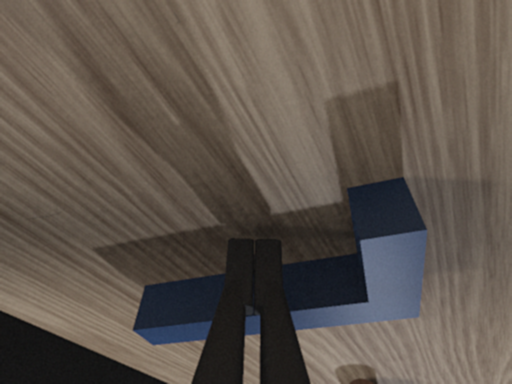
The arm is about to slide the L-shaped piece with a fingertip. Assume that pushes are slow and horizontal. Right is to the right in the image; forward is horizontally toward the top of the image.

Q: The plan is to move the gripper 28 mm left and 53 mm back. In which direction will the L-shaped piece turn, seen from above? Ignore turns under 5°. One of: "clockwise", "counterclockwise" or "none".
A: counterclockwise

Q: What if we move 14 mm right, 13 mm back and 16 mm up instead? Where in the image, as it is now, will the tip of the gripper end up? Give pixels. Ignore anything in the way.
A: (290, 300)

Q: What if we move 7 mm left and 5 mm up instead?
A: (235, 255)

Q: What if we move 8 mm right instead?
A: (274, 244)

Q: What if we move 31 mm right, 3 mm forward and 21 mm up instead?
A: (345, 293)
